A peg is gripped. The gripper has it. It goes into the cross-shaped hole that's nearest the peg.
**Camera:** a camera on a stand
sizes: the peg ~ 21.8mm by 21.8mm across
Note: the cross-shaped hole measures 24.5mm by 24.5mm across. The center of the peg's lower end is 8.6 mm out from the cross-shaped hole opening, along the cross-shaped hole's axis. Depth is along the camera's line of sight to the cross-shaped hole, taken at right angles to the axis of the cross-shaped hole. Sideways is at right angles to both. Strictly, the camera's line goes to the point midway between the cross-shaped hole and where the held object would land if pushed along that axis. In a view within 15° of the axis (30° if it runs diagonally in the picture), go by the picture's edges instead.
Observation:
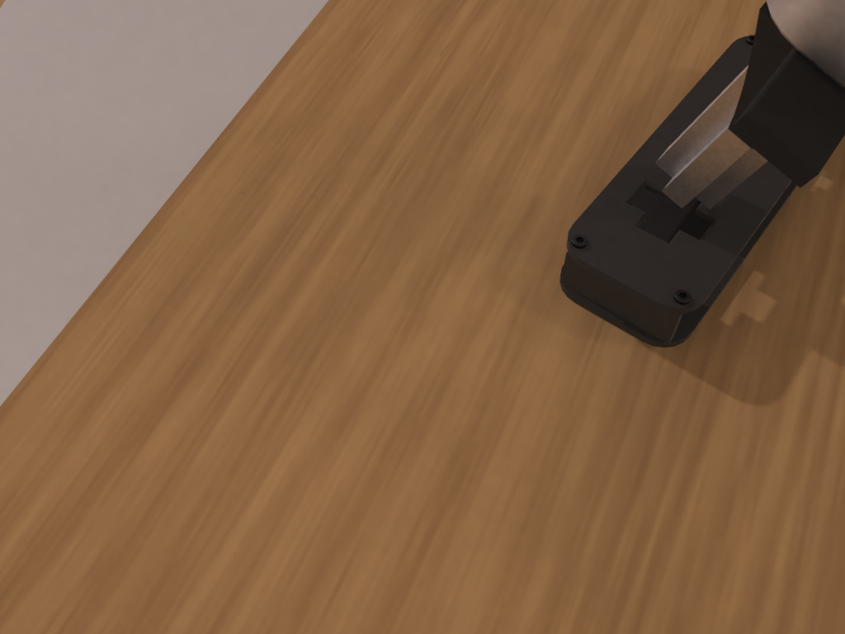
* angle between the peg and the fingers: 0°
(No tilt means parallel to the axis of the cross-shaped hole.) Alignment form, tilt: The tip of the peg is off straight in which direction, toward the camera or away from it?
The tip is off straight by 6° away from the camera.
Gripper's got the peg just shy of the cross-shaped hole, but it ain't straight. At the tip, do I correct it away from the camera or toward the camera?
Toward
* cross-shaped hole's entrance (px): (673, 209)
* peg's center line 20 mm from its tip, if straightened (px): (705, 129)
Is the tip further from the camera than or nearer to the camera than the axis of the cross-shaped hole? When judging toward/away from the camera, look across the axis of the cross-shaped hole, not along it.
further
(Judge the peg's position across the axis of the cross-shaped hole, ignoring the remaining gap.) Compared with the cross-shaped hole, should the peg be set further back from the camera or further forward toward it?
Further forward
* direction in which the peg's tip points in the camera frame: [-0.26, 0.36, 0.90]
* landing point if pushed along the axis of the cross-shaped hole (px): (682, 197)
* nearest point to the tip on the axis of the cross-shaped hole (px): (679, 190)
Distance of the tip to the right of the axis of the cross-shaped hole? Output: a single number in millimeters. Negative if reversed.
1.4
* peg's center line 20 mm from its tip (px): (726, 143)
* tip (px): (688, 178)
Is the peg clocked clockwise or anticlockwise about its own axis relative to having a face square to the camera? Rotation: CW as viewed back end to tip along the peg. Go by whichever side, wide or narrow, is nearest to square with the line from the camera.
anticlockwise
